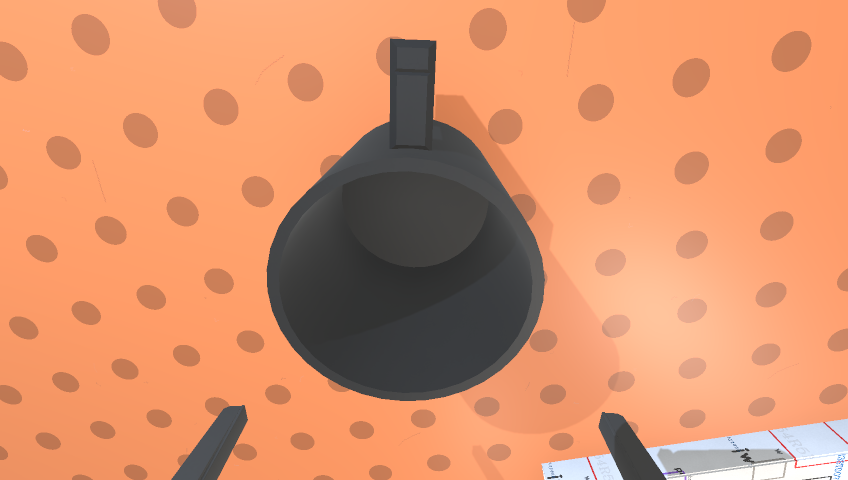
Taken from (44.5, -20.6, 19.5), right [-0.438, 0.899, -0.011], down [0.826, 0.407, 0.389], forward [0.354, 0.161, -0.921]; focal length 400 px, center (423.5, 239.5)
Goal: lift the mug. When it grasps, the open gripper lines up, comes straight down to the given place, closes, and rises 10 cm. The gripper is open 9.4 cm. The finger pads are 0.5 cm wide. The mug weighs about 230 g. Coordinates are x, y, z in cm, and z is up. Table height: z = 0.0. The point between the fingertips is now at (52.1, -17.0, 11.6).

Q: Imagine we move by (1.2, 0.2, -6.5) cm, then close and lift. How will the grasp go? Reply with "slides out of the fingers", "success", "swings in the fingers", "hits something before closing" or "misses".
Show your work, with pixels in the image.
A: Open fingertips: (307, 314) and (527, 318)
Their height above the table: 5.1 cm
Way in: clear.
The fingers overlap it by 4.4 cm from their tips.
They meet a corner or a slope.
That's too steep for friction to hold.
Answer: slides out of the fingers
